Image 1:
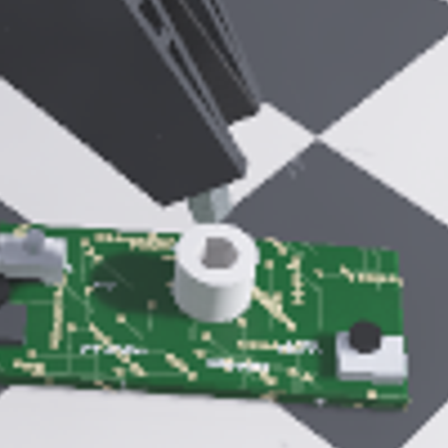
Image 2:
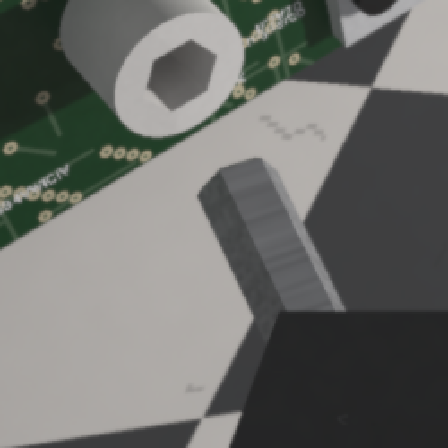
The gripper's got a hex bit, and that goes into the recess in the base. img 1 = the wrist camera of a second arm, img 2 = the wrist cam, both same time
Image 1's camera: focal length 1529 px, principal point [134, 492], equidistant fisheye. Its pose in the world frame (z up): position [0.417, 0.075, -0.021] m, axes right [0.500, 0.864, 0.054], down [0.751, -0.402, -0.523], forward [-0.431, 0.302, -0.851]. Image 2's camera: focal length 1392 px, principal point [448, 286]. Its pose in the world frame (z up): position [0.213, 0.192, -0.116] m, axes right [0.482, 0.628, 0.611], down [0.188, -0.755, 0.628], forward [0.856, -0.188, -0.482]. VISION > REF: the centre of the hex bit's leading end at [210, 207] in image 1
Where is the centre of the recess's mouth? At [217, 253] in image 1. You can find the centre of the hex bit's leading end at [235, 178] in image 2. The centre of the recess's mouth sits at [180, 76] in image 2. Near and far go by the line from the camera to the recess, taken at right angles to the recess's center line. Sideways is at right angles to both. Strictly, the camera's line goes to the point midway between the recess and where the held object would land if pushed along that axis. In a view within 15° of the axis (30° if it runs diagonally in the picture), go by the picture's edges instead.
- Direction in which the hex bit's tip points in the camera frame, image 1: [0.16, 0.28, 0.95]
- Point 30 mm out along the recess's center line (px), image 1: [238, 111]

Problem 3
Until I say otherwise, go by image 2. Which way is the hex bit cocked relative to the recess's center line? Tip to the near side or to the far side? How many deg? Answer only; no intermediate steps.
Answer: Near side, 12 degrees

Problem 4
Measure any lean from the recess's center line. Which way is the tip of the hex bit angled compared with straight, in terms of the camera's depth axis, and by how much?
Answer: Toward the camera, 12°

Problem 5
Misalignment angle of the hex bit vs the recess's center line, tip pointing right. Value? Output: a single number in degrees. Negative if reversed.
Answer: +15

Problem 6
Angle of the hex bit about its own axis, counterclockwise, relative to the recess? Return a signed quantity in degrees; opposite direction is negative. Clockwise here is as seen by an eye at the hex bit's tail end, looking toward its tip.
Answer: -10

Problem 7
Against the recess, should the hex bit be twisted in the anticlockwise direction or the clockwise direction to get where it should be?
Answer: anticlockwise
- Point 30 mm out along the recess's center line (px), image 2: [395, 306]
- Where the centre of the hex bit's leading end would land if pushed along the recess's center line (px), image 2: [161, 97]
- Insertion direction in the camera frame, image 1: [-0.05, 0.52, 0.85]
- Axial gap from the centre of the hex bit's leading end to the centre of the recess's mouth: 11 mm
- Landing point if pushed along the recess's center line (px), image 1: [203, 257]
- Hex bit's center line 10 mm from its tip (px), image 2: [286, 285]
